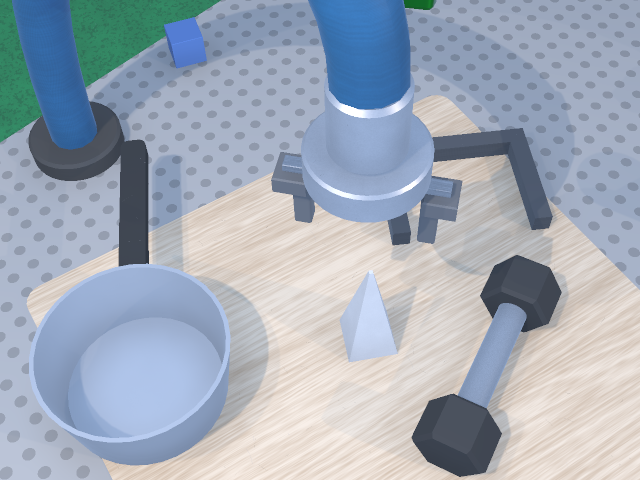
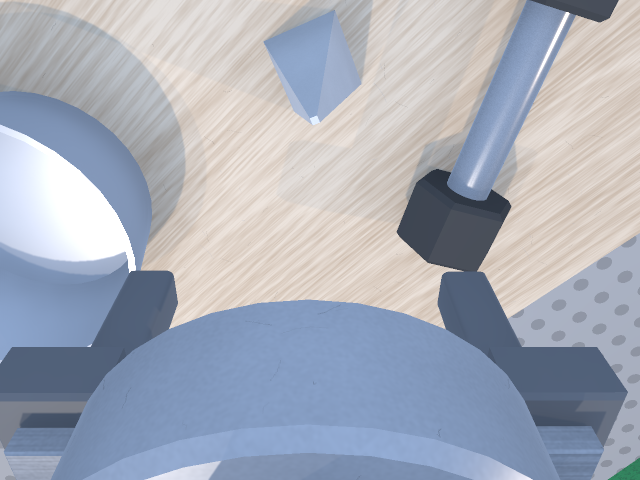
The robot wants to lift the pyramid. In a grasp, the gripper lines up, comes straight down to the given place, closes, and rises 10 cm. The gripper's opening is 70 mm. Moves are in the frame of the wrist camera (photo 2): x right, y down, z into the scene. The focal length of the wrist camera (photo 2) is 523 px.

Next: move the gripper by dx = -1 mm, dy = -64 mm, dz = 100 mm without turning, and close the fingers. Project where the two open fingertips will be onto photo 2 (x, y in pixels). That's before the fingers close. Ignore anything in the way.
(234, 128) and (387, 129)

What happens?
It slips out as the fingers close.

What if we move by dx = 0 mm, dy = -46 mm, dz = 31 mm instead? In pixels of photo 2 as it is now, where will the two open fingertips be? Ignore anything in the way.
(202, 136) and (417, 138)

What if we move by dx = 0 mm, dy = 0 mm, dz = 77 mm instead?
(227, 270) and (396, 271)

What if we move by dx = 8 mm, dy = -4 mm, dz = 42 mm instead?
(232, 265) and (434, 266)

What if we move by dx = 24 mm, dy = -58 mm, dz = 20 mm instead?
(272, 90) and (501, 92)

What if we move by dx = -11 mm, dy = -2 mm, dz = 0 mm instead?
(133, 280) and (396, 281)
